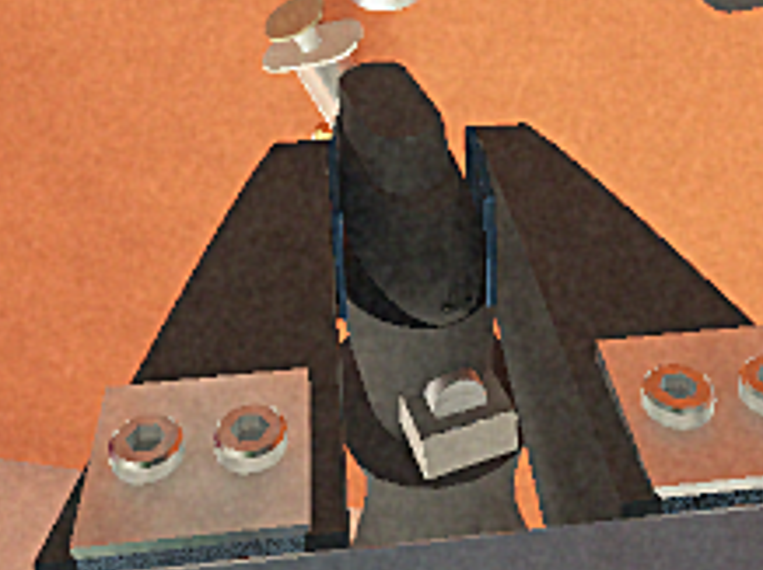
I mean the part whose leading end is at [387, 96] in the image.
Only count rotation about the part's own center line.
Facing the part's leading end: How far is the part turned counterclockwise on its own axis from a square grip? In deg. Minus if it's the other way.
+12

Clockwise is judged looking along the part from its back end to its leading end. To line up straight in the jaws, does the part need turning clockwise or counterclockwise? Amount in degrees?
counterclockwise, 12 deg

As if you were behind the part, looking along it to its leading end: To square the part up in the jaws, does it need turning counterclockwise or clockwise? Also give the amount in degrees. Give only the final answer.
counterclockwise, 12 deg
